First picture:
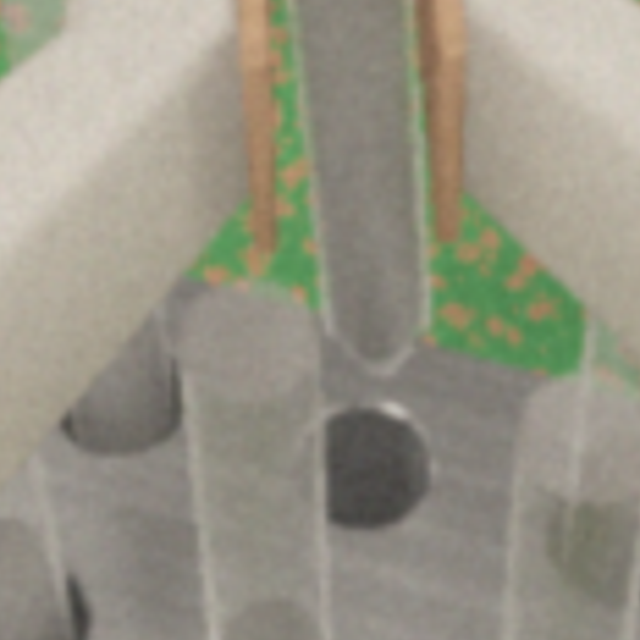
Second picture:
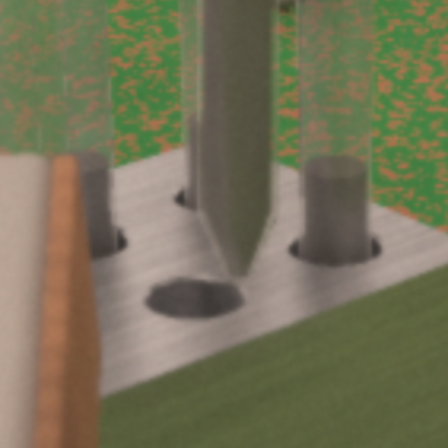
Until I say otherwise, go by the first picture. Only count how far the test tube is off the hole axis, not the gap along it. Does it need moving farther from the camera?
No.

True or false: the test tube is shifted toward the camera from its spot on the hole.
False

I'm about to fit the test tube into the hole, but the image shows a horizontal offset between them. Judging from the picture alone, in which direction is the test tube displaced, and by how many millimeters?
Right, 1.5 mm.

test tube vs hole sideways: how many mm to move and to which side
1.5 mm, left

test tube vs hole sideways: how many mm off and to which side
1.5 mm, right

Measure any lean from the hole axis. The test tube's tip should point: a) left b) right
a
